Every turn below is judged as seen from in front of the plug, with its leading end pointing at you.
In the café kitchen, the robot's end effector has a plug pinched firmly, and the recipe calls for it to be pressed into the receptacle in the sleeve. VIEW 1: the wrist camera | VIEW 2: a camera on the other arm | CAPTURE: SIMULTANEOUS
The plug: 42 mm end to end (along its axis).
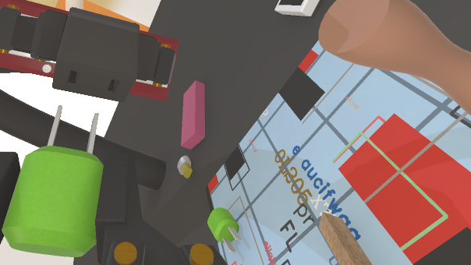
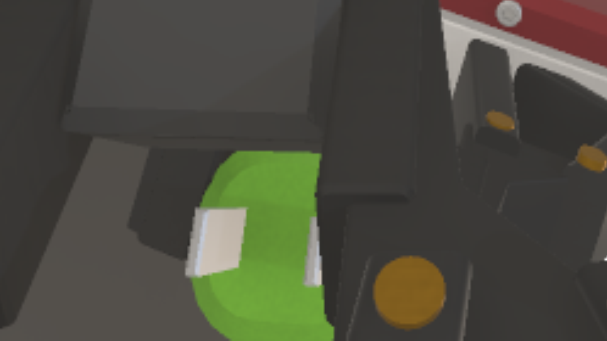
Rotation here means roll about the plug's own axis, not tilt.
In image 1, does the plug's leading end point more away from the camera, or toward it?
Away
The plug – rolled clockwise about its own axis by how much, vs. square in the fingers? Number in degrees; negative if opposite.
-15.4
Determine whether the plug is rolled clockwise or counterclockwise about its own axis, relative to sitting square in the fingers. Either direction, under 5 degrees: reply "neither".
Counterclockwise
